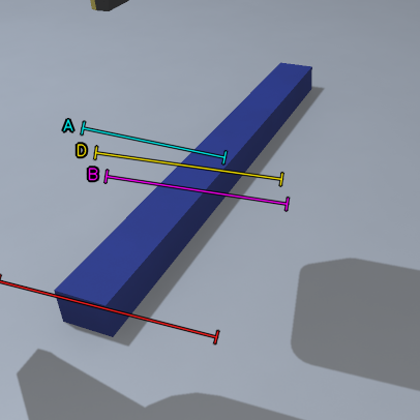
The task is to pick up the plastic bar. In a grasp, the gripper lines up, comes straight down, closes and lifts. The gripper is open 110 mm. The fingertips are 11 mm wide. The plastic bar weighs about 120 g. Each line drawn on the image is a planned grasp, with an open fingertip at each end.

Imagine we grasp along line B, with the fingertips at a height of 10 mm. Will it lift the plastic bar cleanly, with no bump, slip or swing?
Yes.
